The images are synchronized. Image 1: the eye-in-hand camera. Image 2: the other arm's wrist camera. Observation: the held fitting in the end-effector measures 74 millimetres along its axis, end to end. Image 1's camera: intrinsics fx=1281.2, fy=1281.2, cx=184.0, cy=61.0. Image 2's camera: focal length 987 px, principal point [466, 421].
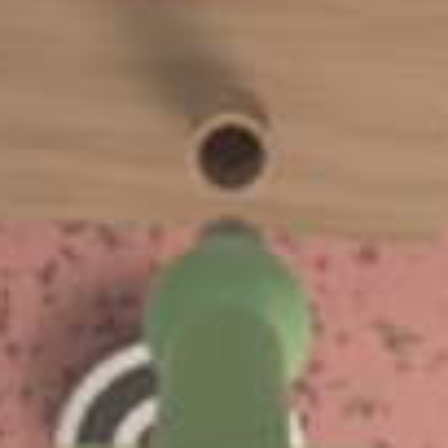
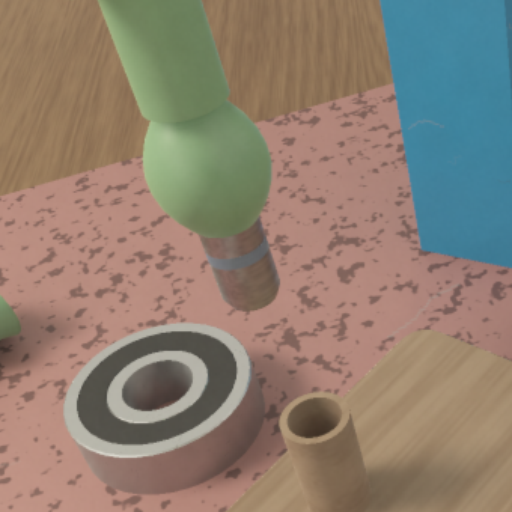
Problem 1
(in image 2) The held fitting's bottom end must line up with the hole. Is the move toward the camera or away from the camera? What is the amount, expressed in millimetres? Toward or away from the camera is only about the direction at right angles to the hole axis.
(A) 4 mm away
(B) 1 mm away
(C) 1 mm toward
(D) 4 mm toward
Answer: D
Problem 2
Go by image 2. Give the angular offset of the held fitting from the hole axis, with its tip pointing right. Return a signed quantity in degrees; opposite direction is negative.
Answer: +1
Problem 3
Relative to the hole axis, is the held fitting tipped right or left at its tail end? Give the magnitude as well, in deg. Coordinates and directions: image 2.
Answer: left, 1 degree
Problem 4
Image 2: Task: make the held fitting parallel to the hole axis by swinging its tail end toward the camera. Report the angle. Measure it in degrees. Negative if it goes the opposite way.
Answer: +3
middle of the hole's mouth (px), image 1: [231, 157]
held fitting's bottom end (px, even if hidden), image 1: [230, 247]
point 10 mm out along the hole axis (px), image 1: [232, 175]
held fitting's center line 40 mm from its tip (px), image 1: [222, 417]
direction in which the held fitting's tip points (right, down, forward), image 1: [0.05, -0.20, 0.98]
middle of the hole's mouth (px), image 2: [314, 417]
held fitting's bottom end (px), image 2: [253, 296]
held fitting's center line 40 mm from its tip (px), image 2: [156, 17]
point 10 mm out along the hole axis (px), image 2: [300, 371]
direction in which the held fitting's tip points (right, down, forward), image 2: [0.13, 0.71, 0.69]
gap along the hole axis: 23 mm
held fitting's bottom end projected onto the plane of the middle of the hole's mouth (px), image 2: [290, 405]
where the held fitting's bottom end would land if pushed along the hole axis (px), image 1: [229, 196]
